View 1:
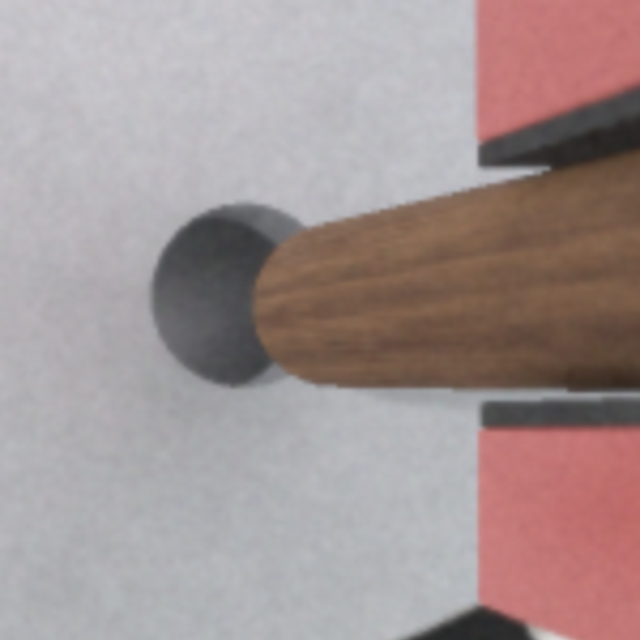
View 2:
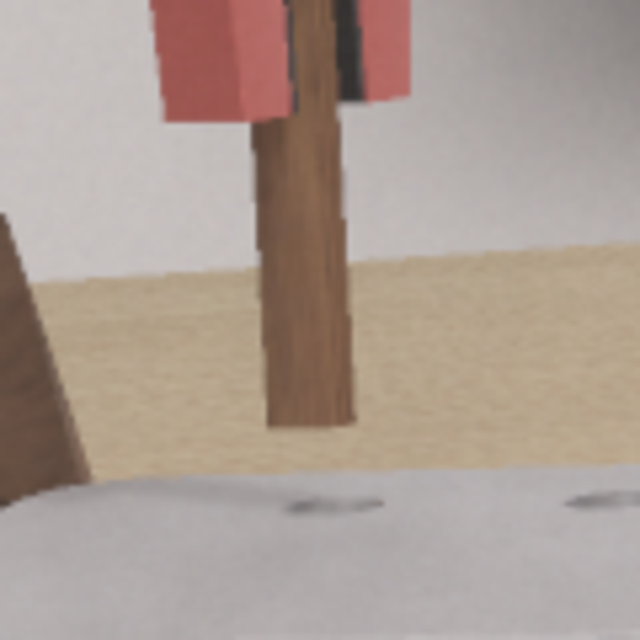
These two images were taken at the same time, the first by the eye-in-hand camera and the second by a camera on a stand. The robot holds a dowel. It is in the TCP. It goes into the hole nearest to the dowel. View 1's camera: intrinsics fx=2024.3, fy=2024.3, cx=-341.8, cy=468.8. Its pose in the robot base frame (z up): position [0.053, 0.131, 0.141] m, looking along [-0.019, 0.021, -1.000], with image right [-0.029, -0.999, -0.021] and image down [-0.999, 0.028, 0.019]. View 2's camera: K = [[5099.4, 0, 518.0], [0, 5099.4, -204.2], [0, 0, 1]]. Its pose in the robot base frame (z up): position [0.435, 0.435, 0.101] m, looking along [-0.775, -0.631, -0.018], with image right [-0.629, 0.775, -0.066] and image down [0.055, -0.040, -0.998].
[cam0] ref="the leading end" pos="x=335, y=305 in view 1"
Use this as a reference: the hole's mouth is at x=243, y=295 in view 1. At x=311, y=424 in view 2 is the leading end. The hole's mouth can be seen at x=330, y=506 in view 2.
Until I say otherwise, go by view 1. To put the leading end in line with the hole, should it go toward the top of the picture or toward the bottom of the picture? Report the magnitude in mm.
up, 1.6 mm

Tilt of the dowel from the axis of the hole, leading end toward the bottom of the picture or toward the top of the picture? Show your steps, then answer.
Leading end at x=335, y=305
30 mm back along its center line: x=580, y=278
If it were straight, that would be at x=574, y=257
The difference has a component of 21.7 px toward the bottom of the picture
At about 25.41 px/mm, that's 21.7 / 25.41 = 0.9 mm
Its tail end leans asin(0.9 / 30) = 2° that way, so its leading end points toward the top of the picture
Answer: up

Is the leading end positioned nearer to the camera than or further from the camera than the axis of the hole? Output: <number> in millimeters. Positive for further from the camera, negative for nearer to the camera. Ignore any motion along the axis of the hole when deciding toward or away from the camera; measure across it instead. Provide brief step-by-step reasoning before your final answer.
View 1: leading end at x=335, y=305, hole at x=243, y=295
View 2: leading end at x=311, y=424, hole at x=330, y=506
Let g be the gap along the axis, d the offset away from view 1's camera, and s the offset downward in view 1
s ≈ 1.6 mm
In view 1 it looks 4.5 mm out along the axis: 0.26 g + 0.96 d - 0.02 s = 4.5
In view 2 it looks 8.1 mm out along the axis: 0.99 g + 0.08 d + 0.13 s = 8.1
Solving: g = 7.8 mm, d = 2.6 mm
Answer: 2.6

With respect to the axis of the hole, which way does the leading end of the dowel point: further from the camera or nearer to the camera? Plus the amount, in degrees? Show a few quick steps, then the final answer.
If it were straight, the dowel would be seen about 18° from end-on
It's seen about 18° from end-on
Its tail end leans 18 - 18 = 0°
Answer: 0°
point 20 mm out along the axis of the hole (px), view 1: x=354, y=268
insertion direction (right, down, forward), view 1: [0.02, -0.02, 1.00]
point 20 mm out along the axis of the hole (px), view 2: x=317, y=304
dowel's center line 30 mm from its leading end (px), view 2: x=295, y=122
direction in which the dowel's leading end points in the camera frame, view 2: [0.05, 1.00, -0.01]
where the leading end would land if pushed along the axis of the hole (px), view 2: x=317, y=503
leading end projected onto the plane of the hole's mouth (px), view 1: x=292, y=313
